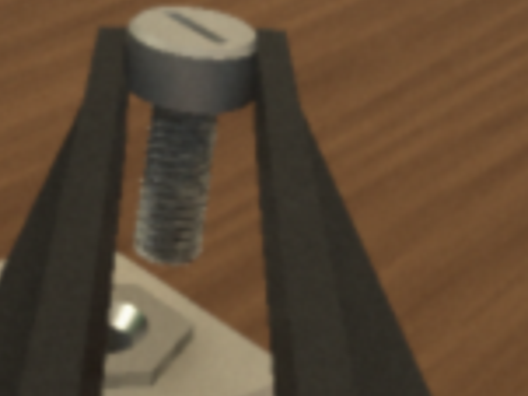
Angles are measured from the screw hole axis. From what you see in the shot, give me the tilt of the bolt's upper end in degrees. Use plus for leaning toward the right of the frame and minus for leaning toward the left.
6°

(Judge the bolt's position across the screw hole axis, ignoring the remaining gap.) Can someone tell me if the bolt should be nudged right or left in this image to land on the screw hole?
It should be nudged left.

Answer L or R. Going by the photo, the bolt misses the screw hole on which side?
R
